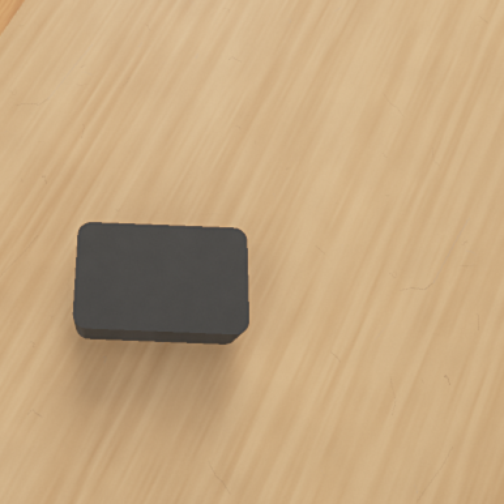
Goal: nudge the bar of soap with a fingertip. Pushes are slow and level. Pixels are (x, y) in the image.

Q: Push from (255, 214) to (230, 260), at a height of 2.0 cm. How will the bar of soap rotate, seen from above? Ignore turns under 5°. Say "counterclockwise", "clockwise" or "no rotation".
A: clockwise
